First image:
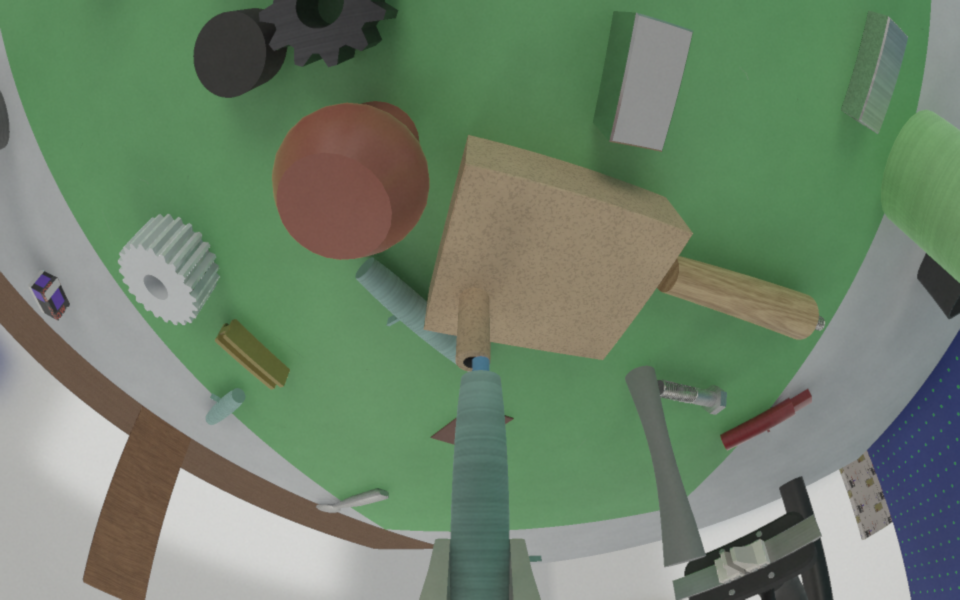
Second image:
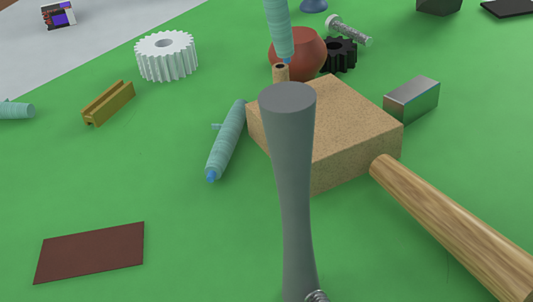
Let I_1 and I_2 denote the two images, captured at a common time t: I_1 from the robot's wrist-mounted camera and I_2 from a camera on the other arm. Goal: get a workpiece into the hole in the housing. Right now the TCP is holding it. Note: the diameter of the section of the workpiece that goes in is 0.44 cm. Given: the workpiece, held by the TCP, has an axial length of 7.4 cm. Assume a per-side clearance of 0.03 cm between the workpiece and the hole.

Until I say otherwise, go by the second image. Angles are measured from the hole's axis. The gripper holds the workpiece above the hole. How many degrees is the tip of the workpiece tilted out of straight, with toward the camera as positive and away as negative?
-6°
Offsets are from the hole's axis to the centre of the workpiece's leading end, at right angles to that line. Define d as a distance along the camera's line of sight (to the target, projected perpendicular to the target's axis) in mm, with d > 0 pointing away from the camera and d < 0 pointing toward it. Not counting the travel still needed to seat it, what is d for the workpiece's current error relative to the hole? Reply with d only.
1.0
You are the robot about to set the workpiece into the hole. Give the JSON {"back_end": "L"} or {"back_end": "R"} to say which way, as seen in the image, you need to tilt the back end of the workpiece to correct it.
{"back_end": "R"}
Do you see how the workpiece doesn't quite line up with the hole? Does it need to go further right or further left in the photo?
It needs to go further left.
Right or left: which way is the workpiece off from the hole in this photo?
It's off to the right.
